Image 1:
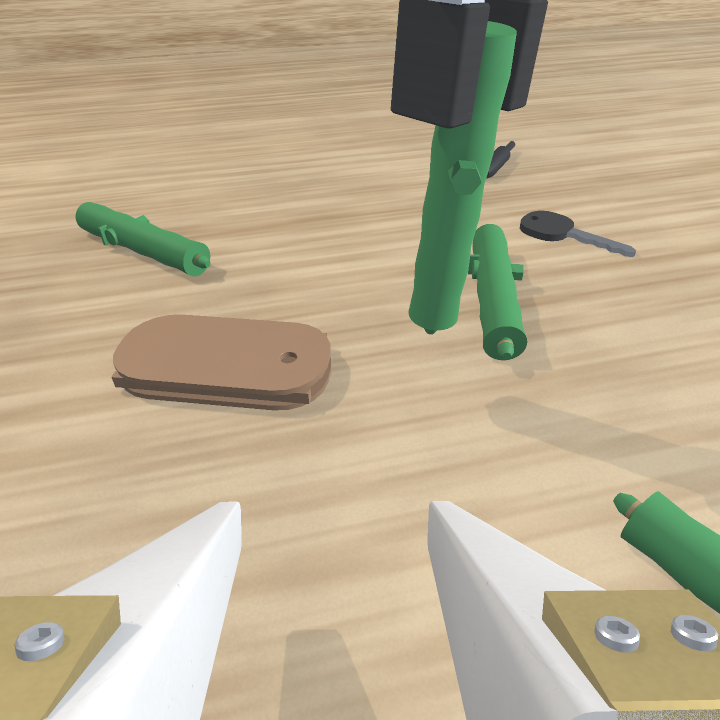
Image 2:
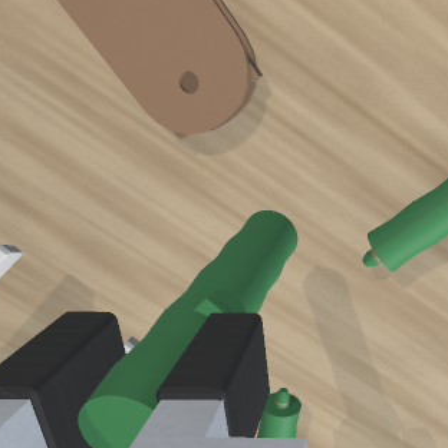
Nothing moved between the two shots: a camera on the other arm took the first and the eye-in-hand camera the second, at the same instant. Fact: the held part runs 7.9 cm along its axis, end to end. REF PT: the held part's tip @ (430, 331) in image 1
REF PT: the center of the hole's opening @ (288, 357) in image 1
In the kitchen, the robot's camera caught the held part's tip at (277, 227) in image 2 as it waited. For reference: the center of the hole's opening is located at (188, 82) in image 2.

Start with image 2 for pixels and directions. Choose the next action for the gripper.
Tilt the held part's tail end 5 deg toward the top of the picture, pivoting on its tip. Move the held part 42.5 mm toward the top of the picture and 10.9 mm further from the camera. Then push it straight in.
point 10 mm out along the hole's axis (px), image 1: (285, 332)
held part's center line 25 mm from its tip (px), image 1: (443, 258)
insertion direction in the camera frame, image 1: [0.02, 0.77, 0.64]
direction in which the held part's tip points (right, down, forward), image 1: [-0.05, 0.73, 0.68]
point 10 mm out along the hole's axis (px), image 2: (171, 82)
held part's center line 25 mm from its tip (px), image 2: (248, 266)
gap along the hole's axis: 13.8 mm
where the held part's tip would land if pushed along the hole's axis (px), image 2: (289, 214)
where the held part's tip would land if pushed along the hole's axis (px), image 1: (427, 367)
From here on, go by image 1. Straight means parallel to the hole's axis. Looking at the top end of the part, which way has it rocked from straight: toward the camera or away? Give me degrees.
Toward the camera, 3°
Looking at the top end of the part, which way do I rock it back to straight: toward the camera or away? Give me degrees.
Away from the camera, 3°
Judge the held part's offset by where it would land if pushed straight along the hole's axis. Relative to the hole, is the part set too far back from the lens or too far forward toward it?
Too far forward toward the lens, 6.4 mm.
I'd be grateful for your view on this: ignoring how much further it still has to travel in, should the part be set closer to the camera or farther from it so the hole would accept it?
farther
